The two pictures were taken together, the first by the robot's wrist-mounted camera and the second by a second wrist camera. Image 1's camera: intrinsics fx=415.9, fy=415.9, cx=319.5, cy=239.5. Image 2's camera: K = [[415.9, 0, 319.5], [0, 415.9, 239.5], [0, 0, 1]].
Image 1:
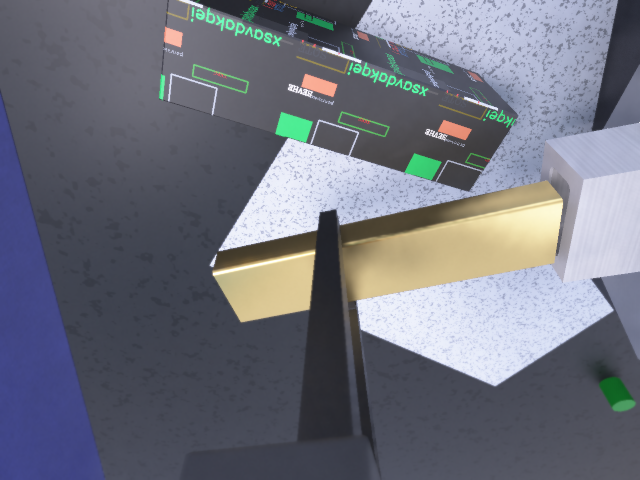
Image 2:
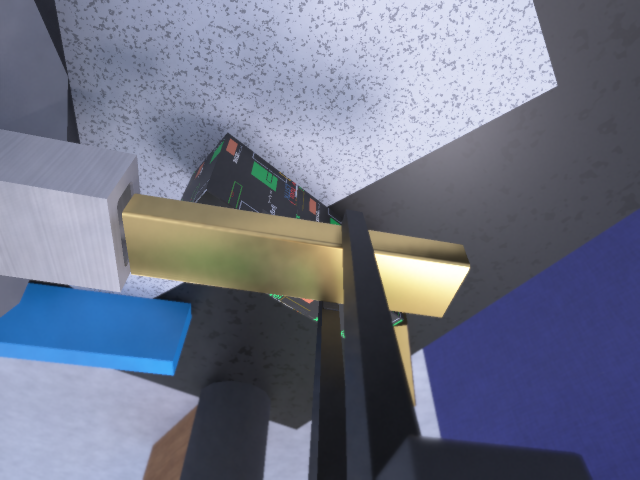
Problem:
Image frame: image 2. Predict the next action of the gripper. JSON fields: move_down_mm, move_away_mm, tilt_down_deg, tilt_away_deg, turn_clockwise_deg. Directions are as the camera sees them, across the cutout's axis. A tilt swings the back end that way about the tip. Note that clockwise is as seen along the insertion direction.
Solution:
{"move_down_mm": -3.5, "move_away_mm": 4.0, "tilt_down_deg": 1, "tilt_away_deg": 2, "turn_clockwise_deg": -1}
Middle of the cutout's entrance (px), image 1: (554, 212)
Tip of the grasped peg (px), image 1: (549, 223)
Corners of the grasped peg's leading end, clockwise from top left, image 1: (545, 178), (563, 199), (553, 265), (538, 242)
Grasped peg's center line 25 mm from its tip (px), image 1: (480, 237)
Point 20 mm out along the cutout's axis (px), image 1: (499, 221)
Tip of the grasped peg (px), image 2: (133, 235)
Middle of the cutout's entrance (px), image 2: (128, 225)
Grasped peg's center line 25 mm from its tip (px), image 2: (200, 245)
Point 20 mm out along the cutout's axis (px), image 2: (181, 233)
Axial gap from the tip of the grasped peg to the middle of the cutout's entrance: 3.7 mm
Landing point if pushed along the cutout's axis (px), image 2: (123, 233)
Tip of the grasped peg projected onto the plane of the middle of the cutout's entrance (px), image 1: (560, 221)
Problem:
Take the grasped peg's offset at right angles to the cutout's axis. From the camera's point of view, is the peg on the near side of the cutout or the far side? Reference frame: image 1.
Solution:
The near side.
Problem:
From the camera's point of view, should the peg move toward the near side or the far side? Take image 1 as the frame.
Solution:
Toward the far side.
